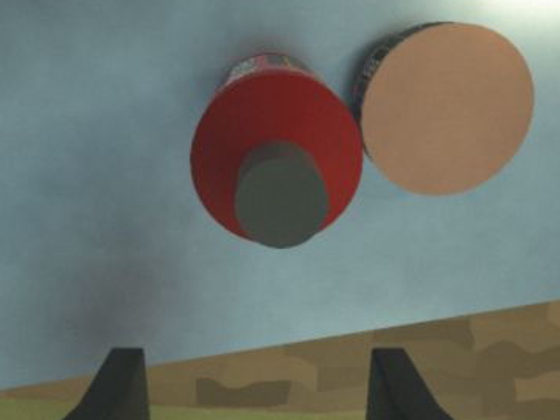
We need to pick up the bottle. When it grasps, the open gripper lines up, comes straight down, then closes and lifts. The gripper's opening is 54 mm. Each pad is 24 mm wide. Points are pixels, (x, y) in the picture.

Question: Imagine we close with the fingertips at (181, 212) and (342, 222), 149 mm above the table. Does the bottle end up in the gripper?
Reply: Yes.
